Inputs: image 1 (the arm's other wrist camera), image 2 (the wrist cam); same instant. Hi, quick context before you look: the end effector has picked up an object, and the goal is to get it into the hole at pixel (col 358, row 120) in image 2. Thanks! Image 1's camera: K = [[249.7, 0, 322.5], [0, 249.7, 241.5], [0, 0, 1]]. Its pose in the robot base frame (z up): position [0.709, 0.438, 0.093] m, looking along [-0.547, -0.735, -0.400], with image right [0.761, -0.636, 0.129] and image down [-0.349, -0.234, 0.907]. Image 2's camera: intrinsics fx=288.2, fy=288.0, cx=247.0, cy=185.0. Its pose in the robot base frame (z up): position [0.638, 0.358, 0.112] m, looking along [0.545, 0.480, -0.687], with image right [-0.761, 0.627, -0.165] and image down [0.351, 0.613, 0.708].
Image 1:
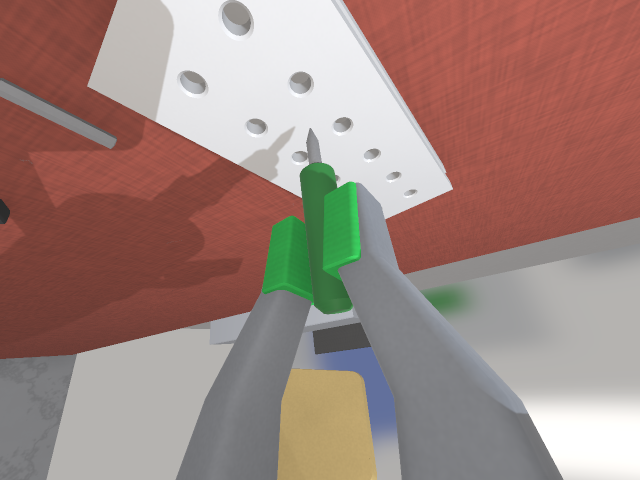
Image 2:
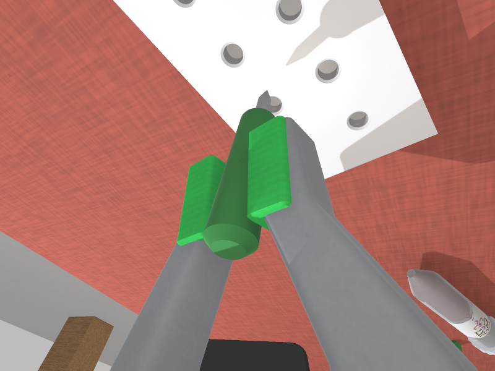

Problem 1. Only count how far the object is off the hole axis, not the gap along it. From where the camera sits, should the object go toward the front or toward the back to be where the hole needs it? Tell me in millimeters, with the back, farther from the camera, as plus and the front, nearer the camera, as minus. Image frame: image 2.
+17.7 mm

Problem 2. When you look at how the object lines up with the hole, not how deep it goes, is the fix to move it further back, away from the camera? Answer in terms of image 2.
Yes
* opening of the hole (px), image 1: (192, 85)
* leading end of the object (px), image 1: (310, 128)
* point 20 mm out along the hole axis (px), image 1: (186, 135)
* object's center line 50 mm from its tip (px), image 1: (331, 273)
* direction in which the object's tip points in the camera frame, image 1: [-0.13, -0.91, 0.40]
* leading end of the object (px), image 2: (266, 91)
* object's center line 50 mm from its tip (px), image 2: (237, 210)
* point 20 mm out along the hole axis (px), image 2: (365, 156)
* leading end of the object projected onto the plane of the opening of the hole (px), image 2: (269, 80)
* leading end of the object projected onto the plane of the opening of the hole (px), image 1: (307, 112)

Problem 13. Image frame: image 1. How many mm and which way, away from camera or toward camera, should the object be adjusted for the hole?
5.1 mm toward the camera.

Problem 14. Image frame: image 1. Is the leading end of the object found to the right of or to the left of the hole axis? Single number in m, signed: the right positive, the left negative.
0.0348
